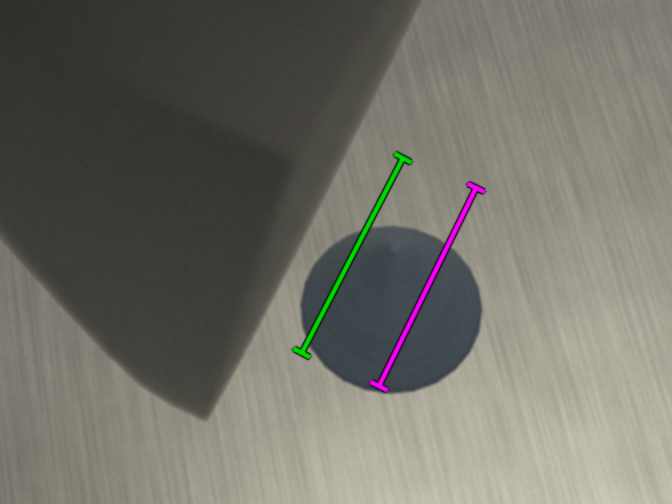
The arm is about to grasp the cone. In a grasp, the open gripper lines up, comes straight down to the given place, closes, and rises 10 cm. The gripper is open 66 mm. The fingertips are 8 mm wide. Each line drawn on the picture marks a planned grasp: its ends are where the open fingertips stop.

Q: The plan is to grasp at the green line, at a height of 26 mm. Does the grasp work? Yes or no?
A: No
